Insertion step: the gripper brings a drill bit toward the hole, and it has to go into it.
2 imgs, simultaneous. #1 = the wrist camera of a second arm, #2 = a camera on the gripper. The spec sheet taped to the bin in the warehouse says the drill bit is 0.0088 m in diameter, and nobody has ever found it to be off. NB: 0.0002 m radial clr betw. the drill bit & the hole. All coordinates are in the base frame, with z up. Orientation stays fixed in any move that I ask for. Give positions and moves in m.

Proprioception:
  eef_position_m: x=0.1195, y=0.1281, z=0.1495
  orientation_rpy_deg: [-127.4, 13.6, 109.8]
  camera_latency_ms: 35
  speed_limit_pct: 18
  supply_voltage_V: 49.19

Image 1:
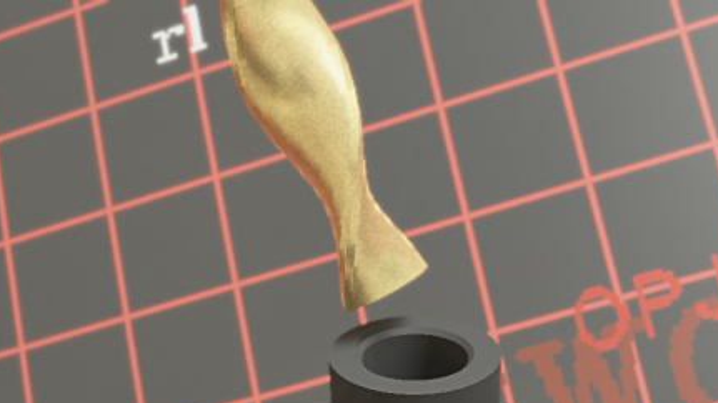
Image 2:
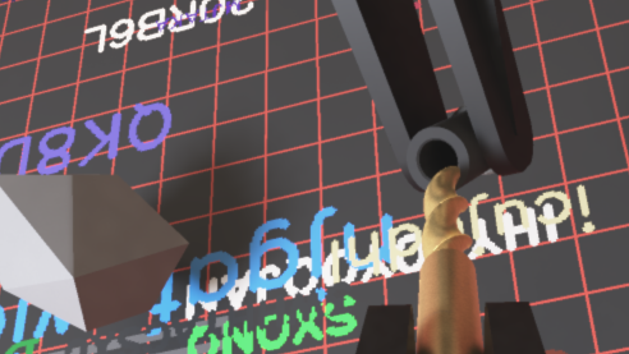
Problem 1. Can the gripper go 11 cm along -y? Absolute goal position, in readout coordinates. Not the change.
x=0.1195, y=0.0181, z=0.1495
